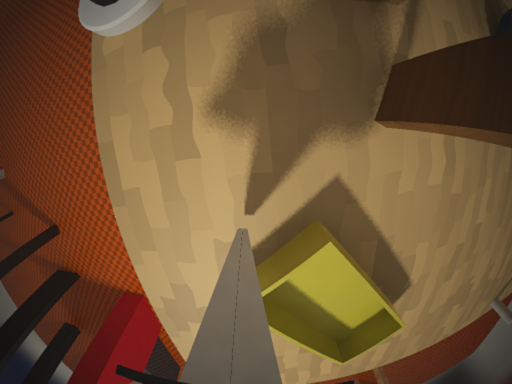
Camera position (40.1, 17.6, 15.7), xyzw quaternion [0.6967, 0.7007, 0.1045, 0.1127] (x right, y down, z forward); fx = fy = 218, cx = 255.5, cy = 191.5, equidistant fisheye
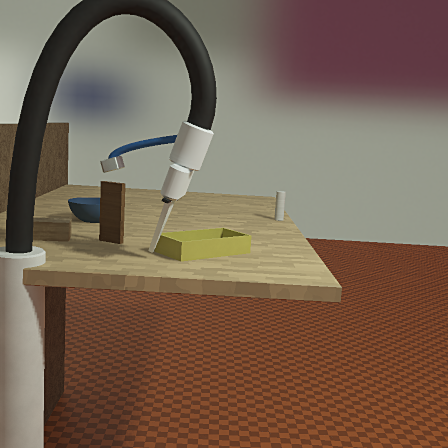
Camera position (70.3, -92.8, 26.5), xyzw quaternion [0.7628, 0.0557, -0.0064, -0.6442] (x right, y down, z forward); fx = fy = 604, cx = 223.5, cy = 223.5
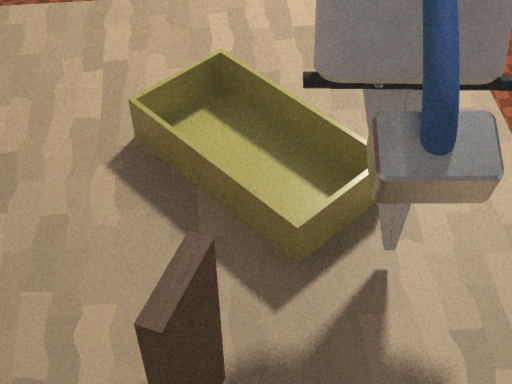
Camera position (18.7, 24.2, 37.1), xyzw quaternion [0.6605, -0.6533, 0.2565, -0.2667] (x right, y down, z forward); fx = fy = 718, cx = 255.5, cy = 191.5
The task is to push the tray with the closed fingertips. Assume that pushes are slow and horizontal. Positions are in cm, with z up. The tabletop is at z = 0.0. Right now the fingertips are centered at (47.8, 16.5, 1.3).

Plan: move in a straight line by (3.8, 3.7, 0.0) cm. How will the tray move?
It slides along with almost no turn.
